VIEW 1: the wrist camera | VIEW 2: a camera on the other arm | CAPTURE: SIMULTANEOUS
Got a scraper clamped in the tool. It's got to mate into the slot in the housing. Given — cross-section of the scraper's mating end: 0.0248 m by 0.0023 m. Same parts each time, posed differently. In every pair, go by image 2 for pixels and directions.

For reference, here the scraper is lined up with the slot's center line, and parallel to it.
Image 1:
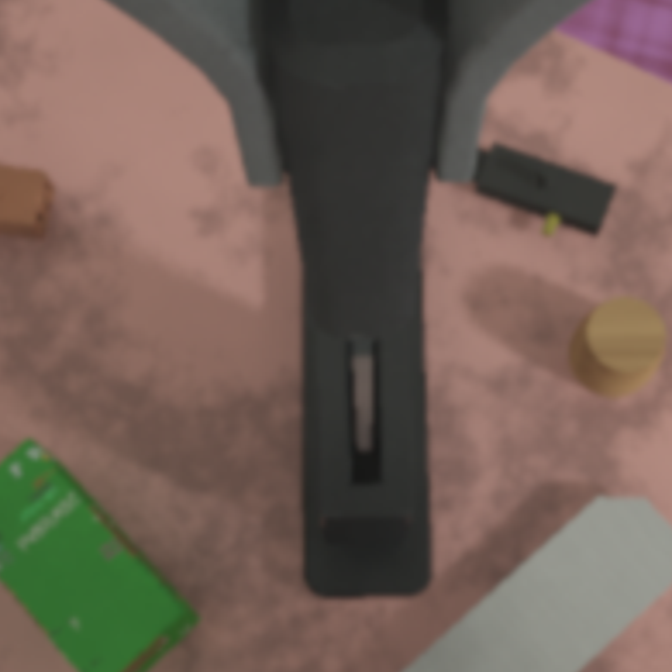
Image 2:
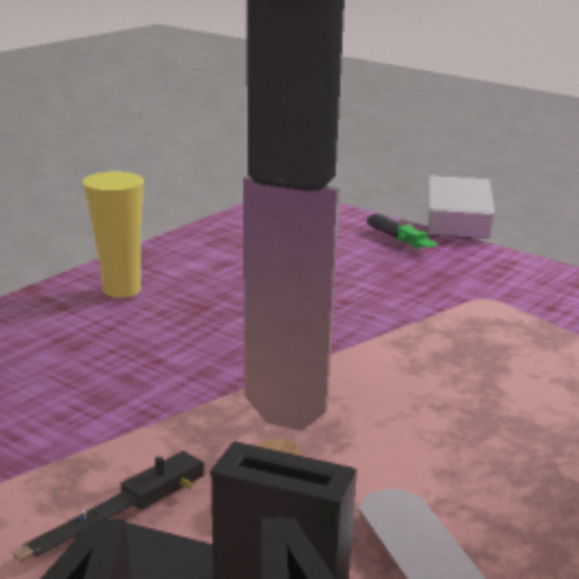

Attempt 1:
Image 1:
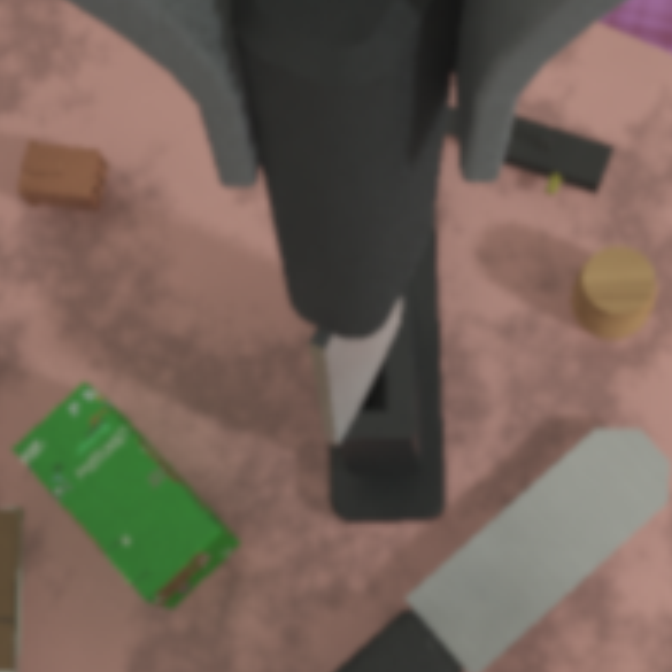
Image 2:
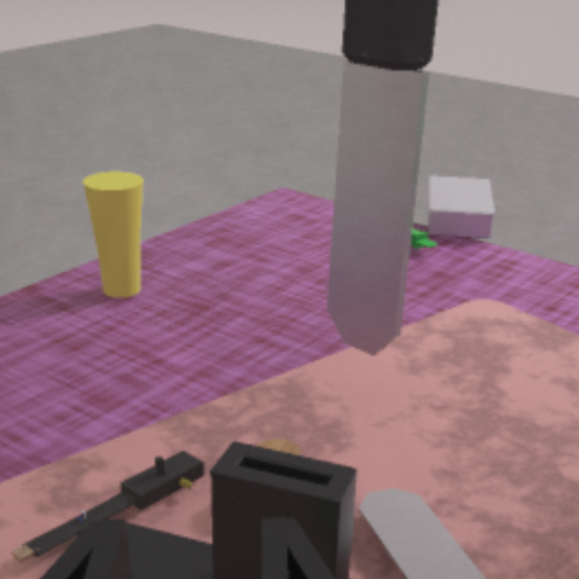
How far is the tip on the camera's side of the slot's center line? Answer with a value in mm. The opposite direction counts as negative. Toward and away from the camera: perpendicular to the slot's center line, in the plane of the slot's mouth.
4.5
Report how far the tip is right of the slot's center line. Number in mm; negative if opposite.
19.9

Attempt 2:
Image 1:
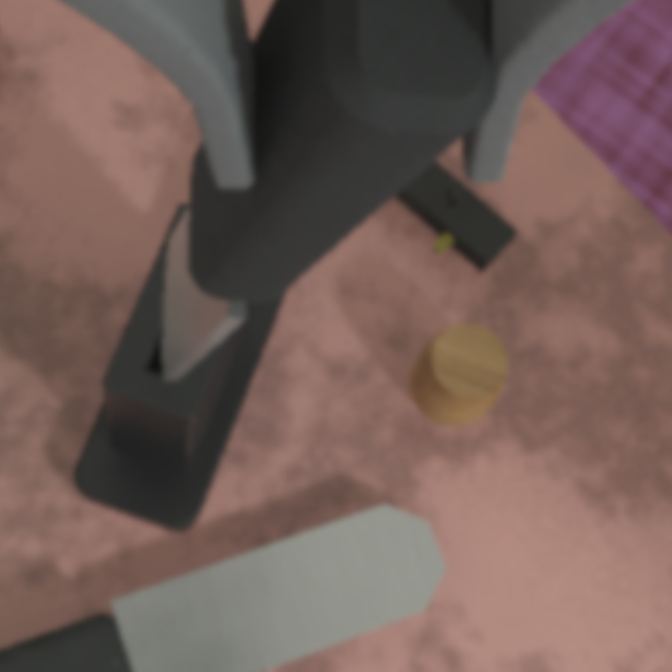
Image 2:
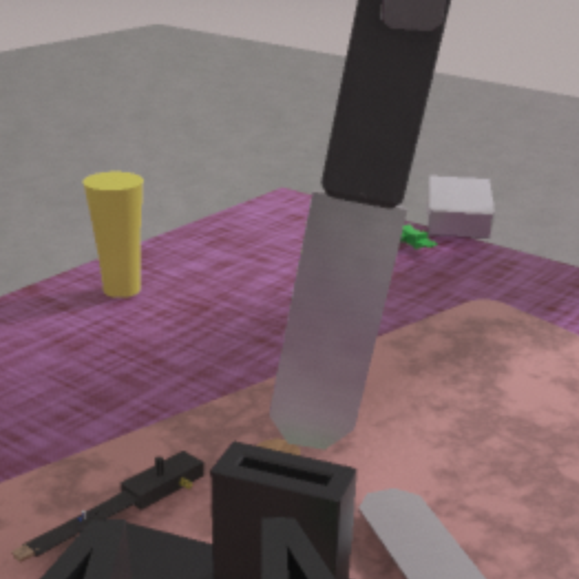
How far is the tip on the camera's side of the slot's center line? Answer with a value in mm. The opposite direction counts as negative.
3.5
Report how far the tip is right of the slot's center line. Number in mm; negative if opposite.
6.3

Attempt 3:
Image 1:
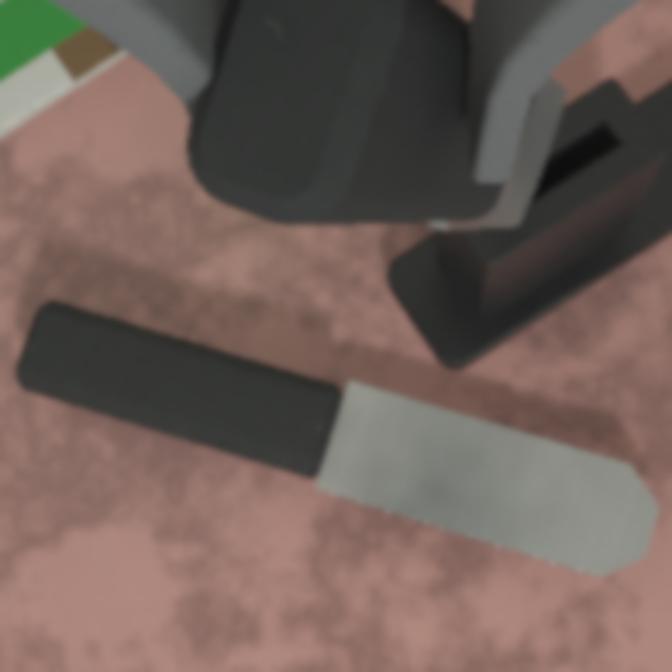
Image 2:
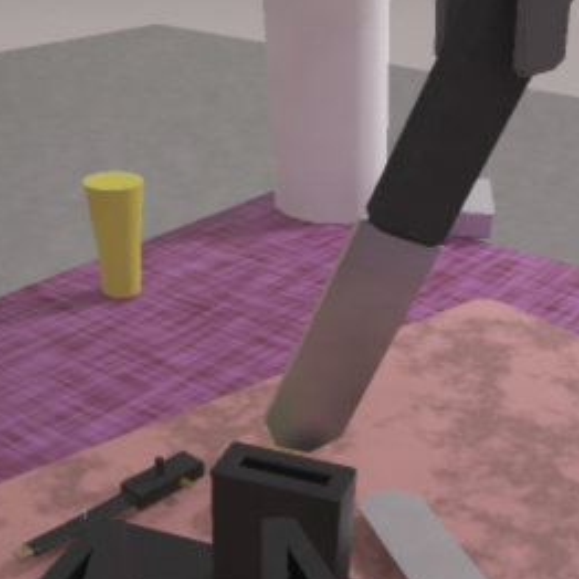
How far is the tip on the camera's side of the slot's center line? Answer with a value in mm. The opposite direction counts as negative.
1.4
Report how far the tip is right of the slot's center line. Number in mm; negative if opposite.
2.2

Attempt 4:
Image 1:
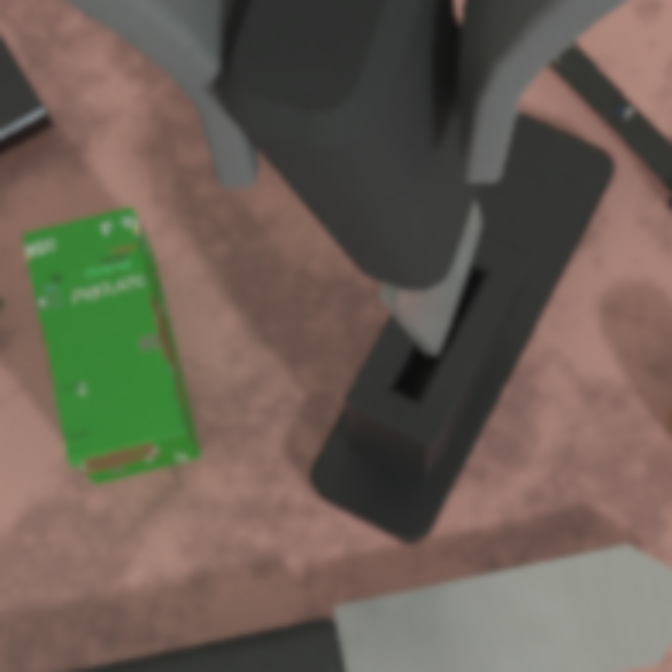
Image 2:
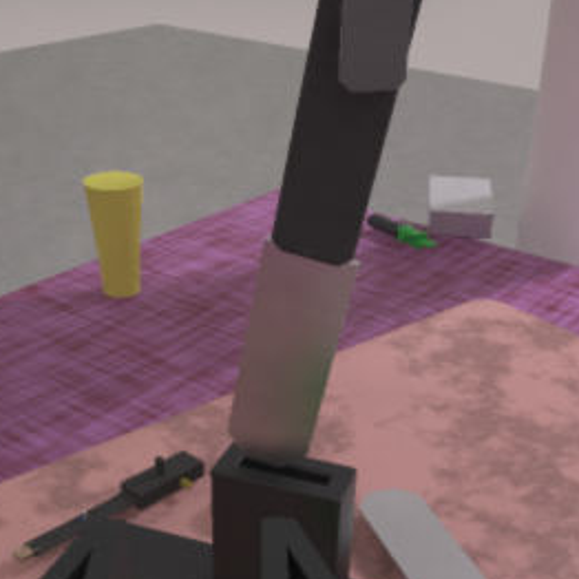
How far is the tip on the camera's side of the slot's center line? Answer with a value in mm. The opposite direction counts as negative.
-2.4
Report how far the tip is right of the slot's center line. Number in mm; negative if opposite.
-6.2

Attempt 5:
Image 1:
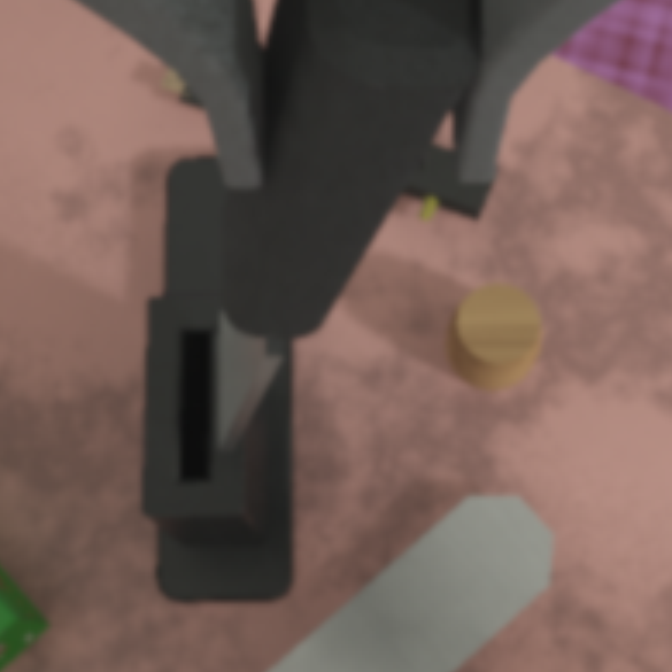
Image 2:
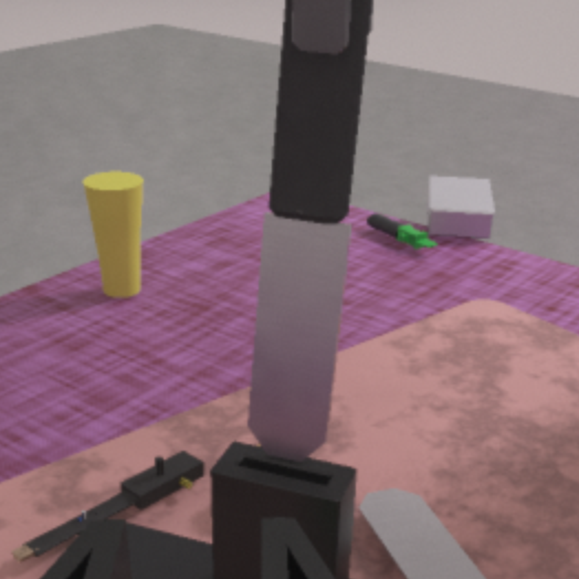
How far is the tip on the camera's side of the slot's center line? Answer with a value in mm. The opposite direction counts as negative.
-5.2
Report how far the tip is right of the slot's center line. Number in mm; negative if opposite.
0.2
